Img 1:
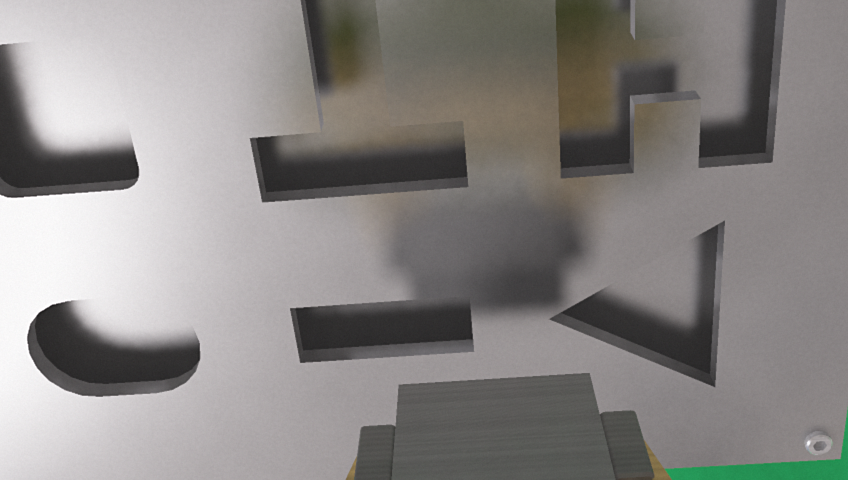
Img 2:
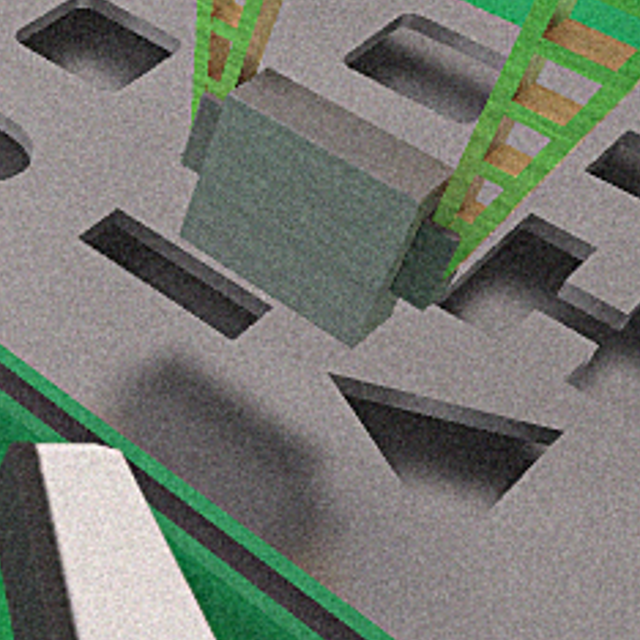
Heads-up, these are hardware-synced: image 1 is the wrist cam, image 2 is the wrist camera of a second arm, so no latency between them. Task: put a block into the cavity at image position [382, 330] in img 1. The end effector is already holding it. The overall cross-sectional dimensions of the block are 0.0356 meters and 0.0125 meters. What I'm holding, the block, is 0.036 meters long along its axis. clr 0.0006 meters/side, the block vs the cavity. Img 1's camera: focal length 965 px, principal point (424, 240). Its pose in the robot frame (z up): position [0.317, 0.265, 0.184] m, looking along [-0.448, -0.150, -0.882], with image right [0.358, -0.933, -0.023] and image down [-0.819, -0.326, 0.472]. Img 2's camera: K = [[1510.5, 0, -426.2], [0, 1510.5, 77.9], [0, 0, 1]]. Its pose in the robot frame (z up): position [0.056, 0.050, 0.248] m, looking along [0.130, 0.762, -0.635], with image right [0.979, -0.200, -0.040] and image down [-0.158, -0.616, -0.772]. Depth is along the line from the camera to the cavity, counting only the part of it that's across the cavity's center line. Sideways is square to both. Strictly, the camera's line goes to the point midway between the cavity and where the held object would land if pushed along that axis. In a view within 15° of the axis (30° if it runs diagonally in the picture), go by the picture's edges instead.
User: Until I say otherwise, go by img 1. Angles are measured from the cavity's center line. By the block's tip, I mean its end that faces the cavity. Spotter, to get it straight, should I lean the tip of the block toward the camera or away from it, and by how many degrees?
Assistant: Toward the camera, 2°
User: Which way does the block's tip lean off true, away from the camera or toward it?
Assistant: Away
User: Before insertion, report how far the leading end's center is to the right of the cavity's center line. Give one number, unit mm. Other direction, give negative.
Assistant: +22.5
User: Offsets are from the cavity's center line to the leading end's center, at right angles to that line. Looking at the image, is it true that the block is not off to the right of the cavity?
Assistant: No
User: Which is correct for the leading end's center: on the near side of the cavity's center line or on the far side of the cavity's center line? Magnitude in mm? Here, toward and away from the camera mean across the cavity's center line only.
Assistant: 3.0 mm to the far side
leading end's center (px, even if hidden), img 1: (495, 404)
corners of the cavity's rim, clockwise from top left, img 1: (289, 308), (469, 295), (474, 351), (300, 363)
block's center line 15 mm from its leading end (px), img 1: (499, 455)
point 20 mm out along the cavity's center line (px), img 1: (376, 388)
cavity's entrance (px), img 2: (172, 271)
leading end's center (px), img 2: (280, 276)
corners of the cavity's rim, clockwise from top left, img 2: (76, 237), (117, 207), (273, 307), (232, 341)
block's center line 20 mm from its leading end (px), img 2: (313, 197)
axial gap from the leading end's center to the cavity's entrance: 20.2 mm
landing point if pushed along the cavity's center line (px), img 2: (254, 348)
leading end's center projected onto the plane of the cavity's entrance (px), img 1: (491, 344)
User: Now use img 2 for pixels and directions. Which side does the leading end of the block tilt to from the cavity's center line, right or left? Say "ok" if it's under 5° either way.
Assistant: ok
